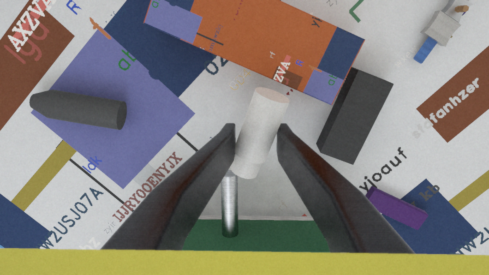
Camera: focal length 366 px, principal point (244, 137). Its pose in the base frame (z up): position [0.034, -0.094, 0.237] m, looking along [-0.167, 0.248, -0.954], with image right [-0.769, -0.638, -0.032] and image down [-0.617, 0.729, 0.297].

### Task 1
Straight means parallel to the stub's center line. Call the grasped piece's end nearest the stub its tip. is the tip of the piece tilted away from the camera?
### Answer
yes

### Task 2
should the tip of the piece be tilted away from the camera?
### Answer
no
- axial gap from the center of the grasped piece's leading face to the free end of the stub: 2.6 mm
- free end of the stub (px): (229, 173)
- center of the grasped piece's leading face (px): (243, 171)
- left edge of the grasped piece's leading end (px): (230, 167)

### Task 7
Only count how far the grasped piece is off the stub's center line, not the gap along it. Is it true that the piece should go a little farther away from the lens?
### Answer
Yes
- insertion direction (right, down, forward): [0.01, 0.95, 0.30]

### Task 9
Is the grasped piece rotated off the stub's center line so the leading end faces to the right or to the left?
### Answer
left

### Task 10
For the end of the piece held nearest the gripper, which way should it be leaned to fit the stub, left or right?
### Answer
left
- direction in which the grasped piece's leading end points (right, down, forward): [-0.32, 0.86, 0.40]

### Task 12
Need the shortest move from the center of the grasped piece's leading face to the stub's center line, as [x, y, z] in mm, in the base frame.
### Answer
[6.1, 5.2, -2.7]
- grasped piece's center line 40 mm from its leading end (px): (268, 104)

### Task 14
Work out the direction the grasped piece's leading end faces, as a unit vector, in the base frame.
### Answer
[-0.35, 0.93, -0.12]

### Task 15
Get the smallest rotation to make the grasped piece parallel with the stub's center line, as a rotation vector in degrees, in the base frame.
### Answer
[5, 4, 19]
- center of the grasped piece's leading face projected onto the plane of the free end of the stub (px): (243, 175)
